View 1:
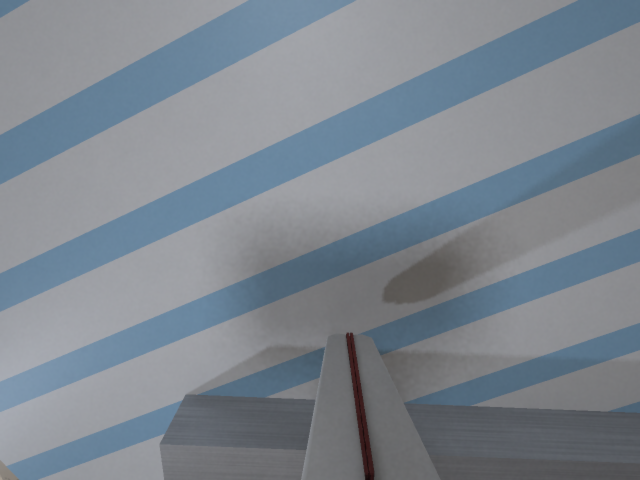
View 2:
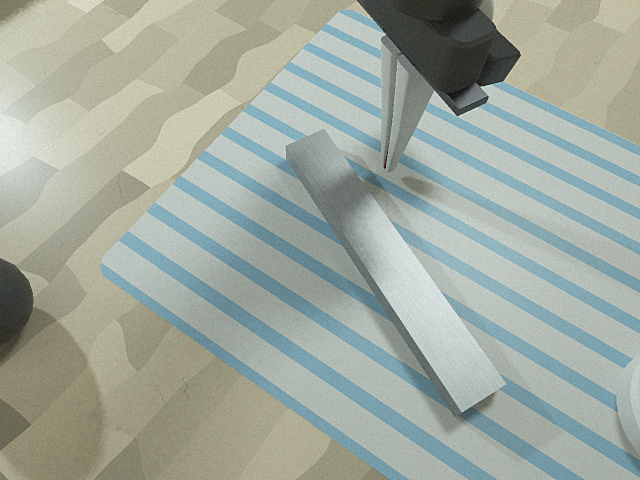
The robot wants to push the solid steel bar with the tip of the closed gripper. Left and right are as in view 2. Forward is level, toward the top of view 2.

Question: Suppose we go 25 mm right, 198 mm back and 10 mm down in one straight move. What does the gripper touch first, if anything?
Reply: The solid steel bar
